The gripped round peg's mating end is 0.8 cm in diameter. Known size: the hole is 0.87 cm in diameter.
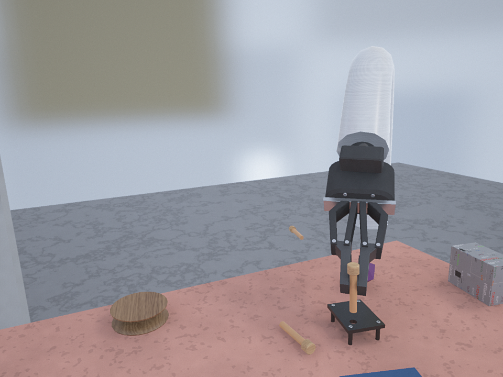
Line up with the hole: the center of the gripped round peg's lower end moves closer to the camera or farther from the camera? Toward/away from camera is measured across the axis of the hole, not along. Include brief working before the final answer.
Tip at (353, 311), hole at (353, 321)
Gap along the axis ≈ 17.6 mm
Pushed straight in, it lands at (352, 324)
Its miss has a component of 3.1 px closer to the camera
Scale that way ≈ 0.49 px/mm
Offset = 3.1 / 0.49 = 6.3 mm
=> farther
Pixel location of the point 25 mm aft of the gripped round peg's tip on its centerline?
(353, 291)
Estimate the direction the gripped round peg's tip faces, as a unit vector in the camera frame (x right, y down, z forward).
[0.06, 0.97, 0.23]
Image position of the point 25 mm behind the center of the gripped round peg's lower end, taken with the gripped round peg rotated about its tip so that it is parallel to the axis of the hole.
(353, 291)
